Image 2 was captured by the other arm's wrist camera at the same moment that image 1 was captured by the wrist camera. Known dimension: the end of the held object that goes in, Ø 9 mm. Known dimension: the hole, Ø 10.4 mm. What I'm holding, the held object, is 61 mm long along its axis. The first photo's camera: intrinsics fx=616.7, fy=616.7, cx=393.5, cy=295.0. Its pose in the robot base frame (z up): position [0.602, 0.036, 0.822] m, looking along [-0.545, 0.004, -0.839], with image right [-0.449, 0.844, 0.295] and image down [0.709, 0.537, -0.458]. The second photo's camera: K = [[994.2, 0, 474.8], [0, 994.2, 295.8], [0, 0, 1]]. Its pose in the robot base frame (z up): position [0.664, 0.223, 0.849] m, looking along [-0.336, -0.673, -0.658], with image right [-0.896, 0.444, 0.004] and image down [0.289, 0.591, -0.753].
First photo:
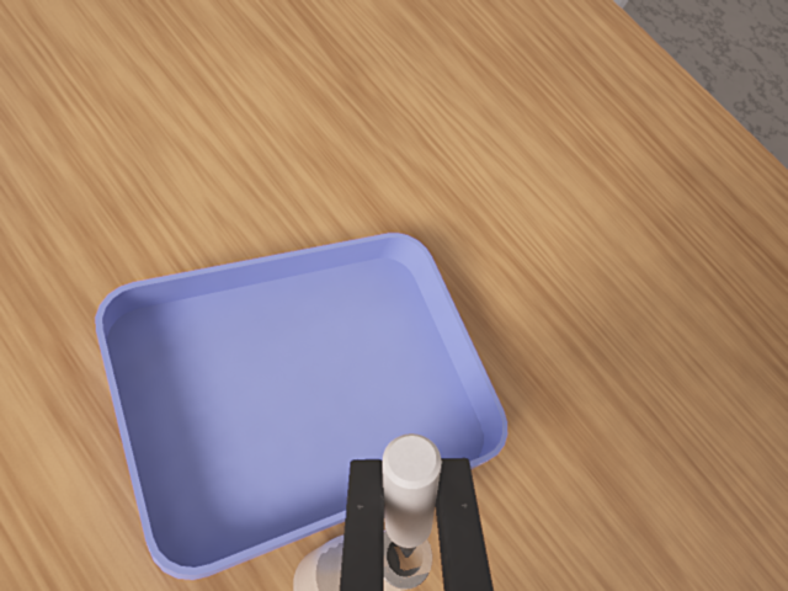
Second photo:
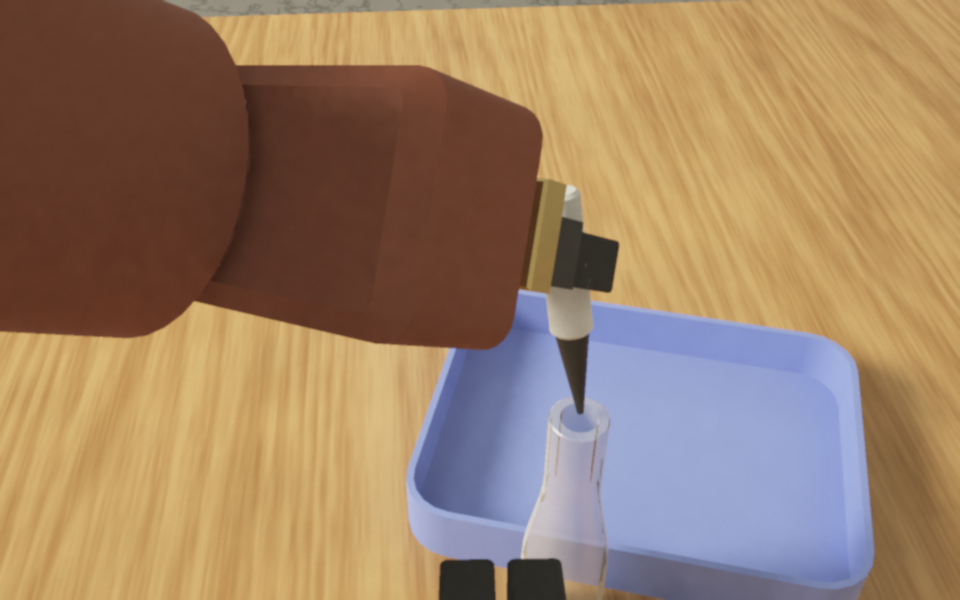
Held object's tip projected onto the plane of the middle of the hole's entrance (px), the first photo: [405, 555]
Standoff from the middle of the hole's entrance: 1.8 mm
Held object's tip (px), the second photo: [580, 412]
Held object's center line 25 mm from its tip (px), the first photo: [408, 522]
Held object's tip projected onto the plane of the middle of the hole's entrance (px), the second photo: [579, 417]
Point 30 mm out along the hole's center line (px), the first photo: [445, 542]
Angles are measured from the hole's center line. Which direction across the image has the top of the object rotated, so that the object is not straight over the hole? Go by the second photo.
Left
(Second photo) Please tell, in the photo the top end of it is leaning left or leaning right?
left
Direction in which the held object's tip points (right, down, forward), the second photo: [0.13, 0.91, 0.39]
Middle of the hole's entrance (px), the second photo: [579, 417]
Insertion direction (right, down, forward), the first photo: [-0.30, 0.46, 0.84]
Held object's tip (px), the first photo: [407, 554]
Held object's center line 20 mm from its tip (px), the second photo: [573, 345]
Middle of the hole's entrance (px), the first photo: [405, 555]
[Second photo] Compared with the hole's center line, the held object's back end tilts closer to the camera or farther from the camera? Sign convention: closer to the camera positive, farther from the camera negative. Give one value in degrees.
-17
